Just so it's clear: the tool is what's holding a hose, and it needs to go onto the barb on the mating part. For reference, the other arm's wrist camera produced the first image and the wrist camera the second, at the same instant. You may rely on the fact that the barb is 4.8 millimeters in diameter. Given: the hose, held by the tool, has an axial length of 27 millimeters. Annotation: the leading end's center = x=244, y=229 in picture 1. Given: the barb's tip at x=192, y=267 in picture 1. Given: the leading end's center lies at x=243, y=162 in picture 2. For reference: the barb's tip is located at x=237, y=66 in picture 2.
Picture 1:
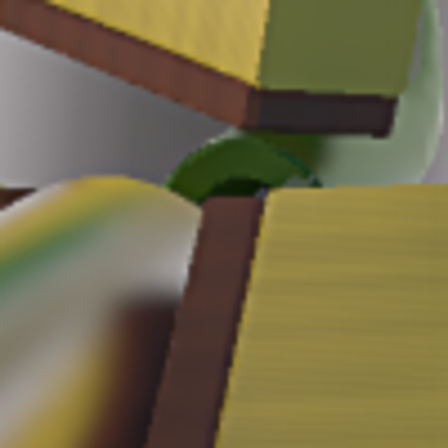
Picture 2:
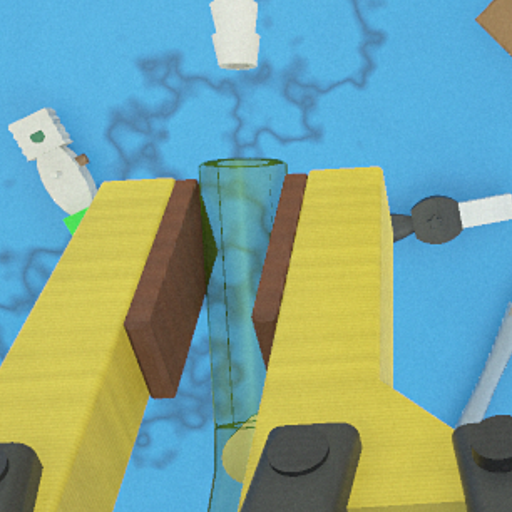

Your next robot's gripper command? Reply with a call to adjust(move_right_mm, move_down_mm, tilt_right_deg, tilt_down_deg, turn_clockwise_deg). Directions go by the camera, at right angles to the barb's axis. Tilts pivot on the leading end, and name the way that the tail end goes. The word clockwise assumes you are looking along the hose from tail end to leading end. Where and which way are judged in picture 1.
adjust(-0.1, 0.1, 0, 0, 0)
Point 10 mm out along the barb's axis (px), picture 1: x=240, y=231
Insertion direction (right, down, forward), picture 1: [-0.02, 0.25, -0.97]
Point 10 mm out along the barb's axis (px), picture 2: x=243, y=161
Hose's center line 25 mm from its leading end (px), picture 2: x=257, y=400
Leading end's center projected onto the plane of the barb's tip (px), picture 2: x=237, y=66
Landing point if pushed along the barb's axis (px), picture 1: x=195, y=266
